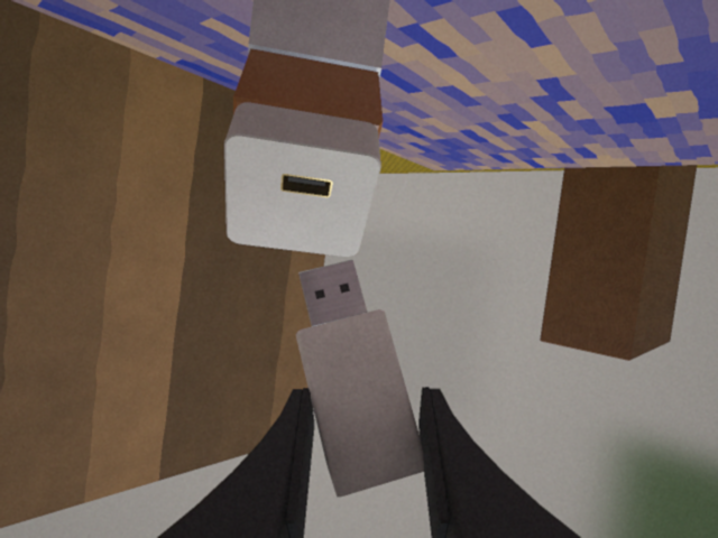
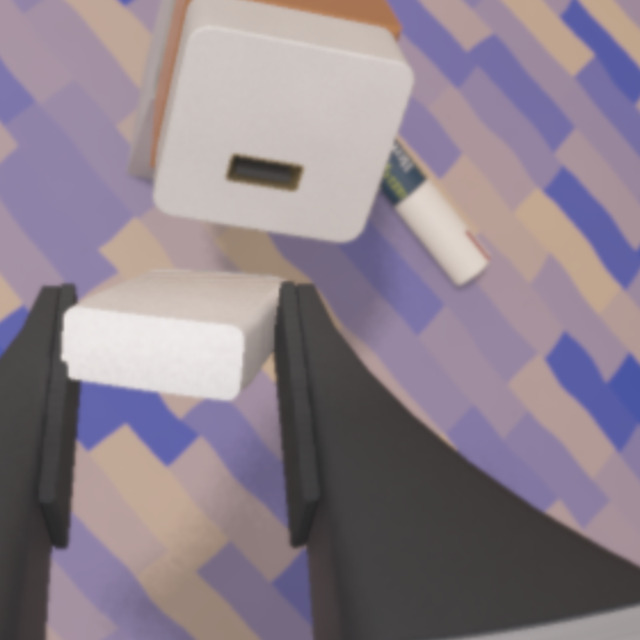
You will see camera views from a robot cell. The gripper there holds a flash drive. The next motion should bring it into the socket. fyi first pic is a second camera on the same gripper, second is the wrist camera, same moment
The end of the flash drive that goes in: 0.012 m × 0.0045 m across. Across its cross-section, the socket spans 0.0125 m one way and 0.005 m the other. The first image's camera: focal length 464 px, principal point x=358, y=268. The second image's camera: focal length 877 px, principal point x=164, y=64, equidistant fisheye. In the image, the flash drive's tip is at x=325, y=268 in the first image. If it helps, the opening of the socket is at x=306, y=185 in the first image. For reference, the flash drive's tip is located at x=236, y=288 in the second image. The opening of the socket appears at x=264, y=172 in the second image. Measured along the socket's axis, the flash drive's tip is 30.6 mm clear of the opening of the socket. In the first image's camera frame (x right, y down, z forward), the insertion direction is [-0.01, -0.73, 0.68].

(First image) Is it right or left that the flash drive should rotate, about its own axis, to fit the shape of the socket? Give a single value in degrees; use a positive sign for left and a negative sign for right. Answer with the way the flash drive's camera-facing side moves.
-12
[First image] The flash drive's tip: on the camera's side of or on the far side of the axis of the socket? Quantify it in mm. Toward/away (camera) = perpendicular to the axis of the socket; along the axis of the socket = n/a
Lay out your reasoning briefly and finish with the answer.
The first image: leading end at x=325, y=268, socket at x=306, y=185
The second image: leading end at x=236, y=288, socket at x=264, y=172
Let g be the gap along the axis, d the offset away from the first image's camera, and s the offset to the right in the first image
s ≈ 6.1 mm
In the first image it looks 16.9 mm out along the axis: 0.6 g + 0.8 d - 0.03 s = 16.9
In the second image it looks 16.0 mm out along the axis: 0.53 g - 0.81 d - 0.26 s = 16.0
Solving: g = 30.7 mm, d = -1.6 mm
=> camera's side, 1.6 mm
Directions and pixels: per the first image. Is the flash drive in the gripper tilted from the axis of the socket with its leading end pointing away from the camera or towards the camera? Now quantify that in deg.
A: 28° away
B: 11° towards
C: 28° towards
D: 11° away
C
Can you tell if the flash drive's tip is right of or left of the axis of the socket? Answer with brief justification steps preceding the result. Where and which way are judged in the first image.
Leading end at x=325, y=268, socket at x=306, y=185
Gap along the axis ≈ 30.6 mm
Pushed straight in, it lands at x=330, y=182
Its miss has a component of 23.3 px right
Scale that way ≈ 3.84 px/mm
Offset = 23.3 / 3.84 = 6.1 mm
=> right
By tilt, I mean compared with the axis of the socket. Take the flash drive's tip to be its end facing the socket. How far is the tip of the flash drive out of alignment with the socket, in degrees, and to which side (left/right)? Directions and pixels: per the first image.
18 degrees, left
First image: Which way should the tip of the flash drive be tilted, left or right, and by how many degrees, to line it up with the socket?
Right, 18 degrees
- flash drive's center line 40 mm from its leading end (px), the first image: x=375, y=458
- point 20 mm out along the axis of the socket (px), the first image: x=300, y=238
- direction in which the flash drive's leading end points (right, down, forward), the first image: [-0.26, -0.94, 0.21]
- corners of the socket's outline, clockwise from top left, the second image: x=233, y=154, x=303, y=166, x=295, y=190, x=226, y=178
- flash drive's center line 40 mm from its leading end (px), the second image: x=161, y=344
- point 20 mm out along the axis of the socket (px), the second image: x=274, y=240
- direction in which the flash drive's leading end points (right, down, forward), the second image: [0.27, 0.10, 0.96]
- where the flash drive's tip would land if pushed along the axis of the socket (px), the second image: x=228, y=177
